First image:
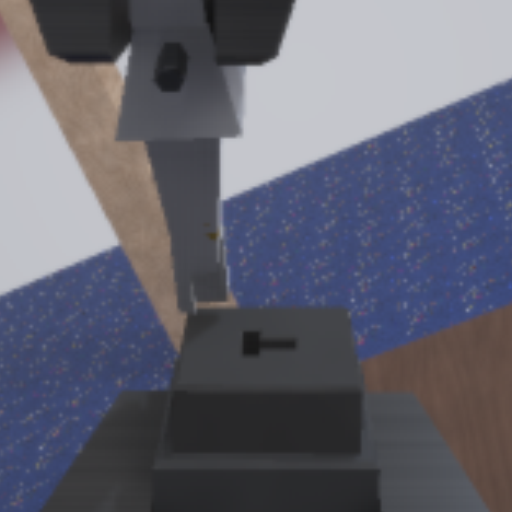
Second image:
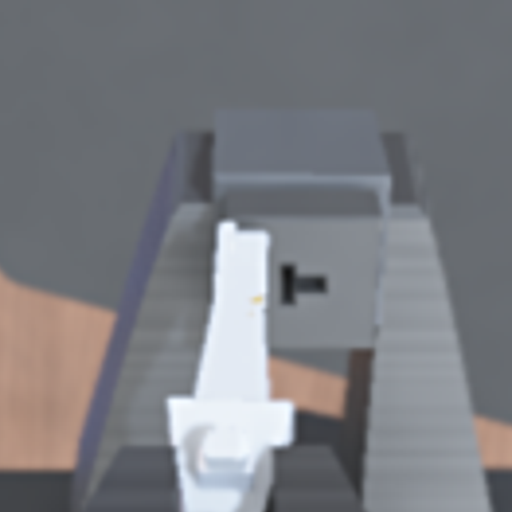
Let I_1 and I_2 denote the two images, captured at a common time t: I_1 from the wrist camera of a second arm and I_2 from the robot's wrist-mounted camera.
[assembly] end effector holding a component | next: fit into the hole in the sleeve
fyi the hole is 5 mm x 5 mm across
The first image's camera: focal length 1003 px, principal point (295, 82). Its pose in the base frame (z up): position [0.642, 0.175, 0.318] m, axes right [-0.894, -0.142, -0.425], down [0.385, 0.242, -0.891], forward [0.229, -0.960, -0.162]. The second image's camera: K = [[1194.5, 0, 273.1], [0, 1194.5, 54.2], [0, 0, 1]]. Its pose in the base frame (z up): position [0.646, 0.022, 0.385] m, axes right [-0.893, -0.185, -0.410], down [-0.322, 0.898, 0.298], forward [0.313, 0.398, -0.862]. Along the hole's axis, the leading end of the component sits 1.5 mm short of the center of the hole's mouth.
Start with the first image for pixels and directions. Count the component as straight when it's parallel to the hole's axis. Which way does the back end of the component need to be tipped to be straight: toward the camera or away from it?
The back end needs to be tipped away from the camera.
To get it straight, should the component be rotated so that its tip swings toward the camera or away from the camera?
Toward the camera
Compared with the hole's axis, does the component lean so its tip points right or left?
Right
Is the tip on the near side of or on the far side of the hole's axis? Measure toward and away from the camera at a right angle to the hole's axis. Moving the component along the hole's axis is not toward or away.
Far side
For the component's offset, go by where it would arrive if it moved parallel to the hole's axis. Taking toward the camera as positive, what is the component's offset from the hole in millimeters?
-6.9 mm
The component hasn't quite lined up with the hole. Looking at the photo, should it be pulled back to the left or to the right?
It should be pulled back to the right.
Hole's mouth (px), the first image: (268, 342)
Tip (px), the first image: (204, 296)
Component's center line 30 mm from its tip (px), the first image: (176, 26)
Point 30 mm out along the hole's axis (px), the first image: (272, 20)
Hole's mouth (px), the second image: (302, 285)
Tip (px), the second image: (243, 237)
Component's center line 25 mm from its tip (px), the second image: (229, 462)
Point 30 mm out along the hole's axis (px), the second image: (322, 489)
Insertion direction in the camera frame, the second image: [-0.03, -0.38, 0.93]
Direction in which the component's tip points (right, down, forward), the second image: [0.03, -0.66, 0.75]
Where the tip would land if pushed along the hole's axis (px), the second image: (243, 230)
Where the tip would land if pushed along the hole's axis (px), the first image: (204, 310)
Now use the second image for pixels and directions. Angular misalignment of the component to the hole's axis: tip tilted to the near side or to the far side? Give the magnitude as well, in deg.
Near side, 19°
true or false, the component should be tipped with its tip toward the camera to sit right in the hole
false
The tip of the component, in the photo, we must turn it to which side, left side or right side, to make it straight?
left
